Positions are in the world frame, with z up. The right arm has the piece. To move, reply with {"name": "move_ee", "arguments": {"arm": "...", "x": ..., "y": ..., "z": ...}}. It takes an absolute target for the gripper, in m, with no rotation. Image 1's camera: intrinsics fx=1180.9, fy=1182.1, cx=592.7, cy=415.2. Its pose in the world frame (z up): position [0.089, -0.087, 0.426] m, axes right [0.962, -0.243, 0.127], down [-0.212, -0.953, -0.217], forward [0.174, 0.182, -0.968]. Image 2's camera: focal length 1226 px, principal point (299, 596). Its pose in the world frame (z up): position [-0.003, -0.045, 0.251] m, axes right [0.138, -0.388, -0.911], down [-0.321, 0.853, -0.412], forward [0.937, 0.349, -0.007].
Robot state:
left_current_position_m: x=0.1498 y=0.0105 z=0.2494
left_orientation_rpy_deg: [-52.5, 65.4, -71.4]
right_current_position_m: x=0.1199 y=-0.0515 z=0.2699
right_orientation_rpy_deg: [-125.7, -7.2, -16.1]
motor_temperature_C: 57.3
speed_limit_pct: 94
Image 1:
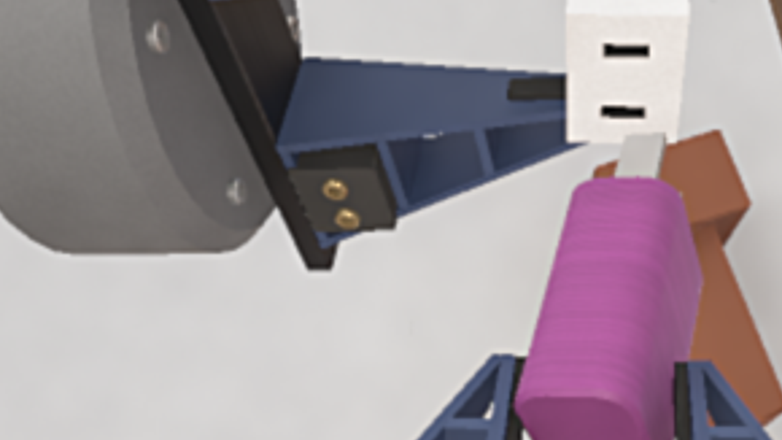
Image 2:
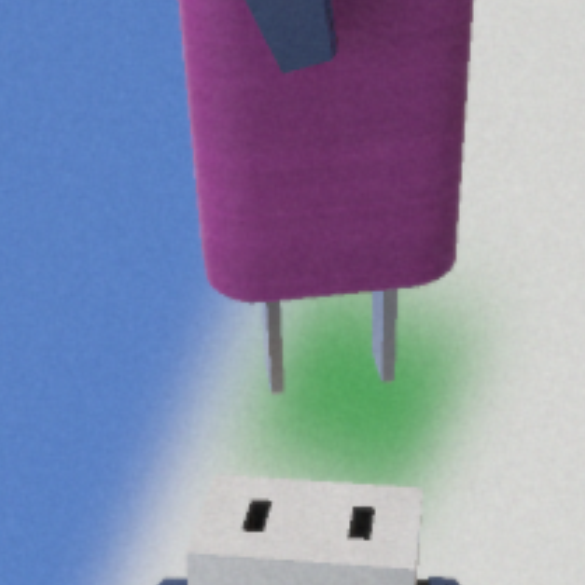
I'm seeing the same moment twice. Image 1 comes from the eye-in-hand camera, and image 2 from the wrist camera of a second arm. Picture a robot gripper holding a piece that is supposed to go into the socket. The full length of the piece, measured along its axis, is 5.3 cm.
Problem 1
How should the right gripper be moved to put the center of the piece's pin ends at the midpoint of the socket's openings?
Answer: {"name": "move_ee", "arguments": {"arm": "right", "x": 0.1202, "y": -0.0345, "z": 0.2651}}
